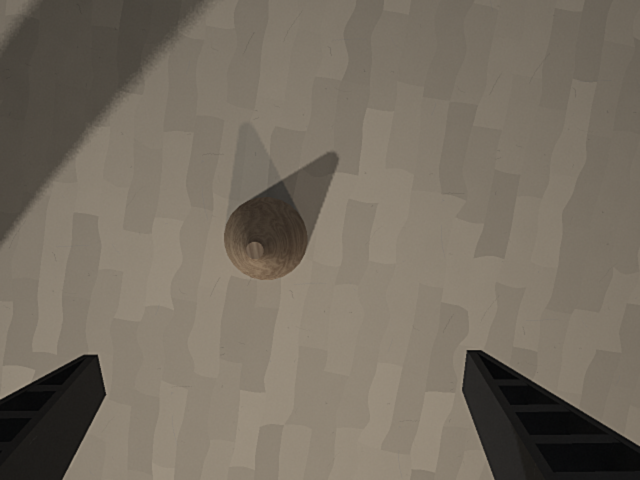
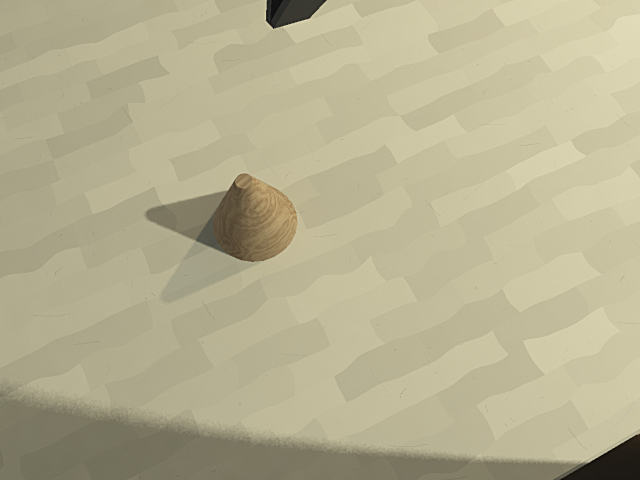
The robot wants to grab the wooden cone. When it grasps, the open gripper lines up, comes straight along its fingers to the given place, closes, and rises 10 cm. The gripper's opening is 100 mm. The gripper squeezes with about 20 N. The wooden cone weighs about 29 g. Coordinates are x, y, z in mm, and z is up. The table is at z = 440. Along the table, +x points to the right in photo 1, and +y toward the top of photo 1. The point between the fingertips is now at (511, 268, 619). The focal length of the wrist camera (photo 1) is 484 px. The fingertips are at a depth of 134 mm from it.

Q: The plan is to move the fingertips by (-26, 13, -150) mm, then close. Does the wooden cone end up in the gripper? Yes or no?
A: Yes

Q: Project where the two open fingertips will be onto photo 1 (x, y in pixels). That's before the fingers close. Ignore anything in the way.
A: (170, 252) and (342, 250)

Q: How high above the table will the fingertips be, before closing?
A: 28 mm

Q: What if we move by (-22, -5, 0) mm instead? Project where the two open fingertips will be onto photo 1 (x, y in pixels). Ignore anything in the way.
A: (24, 390) and (385, 386)

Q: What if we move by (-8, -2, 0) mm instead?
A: (73, 382) and (434, 377)

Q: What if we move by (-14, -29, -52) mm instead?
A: (128, 393) and (384, 390)

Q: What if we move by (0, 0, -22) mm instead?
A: (132, 347) and (443, 344)

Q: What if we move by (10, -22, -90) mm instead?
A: (211, 345) and (426, 342)

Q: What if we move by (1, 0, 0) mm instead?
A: (106, 374) and (468, 370)

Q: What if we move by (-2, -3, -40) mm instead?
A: (147, 337) and (425, 334)

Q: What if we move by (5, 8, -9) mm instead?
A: (130, 337) and (471, 333)
